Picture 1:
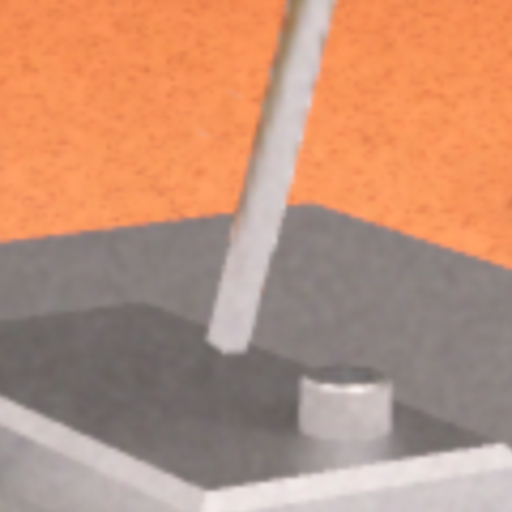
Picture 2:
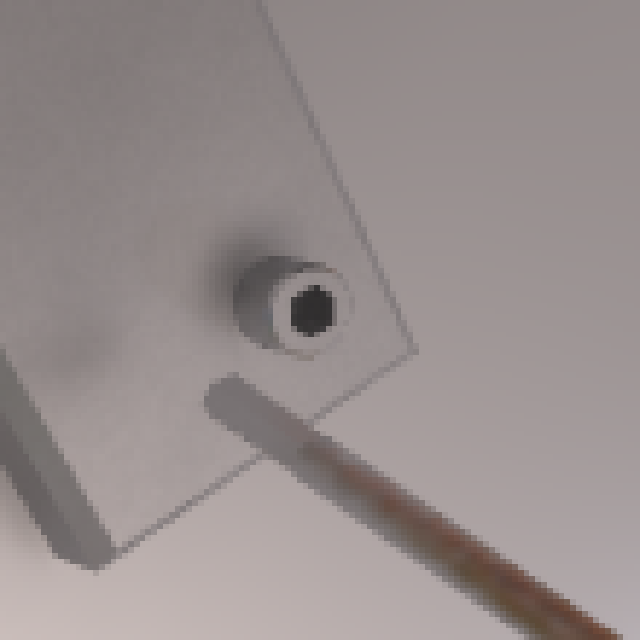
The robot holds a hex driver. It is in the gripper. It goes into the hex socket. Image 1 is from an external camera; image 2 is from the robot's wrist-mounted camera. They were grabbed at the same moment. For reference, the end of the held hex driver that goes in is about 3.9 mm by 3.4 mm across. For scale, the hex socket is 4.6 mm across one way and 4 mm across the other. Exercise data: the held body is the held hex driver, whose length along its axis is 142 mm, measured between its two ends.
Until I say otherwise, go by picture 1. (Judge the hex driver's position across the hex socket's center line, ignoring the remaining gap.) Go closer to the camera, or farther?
Farther.
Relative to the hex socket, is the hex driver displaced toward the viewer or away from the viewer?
Toward the viewer
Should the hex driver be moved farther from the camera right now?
Yes
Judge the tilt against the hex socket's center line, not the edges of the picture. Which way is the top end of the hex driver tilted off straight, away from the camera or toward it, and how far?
Toward the camera, 19.0 degrees
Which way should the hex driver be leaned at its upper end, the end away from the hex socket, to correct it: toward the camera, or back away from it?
Back away from it
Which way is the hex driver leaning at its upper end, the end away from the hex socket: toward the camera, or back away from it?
Toward the camera
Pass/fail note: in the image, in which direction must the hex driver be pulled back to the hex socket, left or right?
Right
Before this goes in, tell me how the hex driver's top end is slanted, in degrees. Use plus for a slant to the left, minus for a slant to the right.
-11.0°
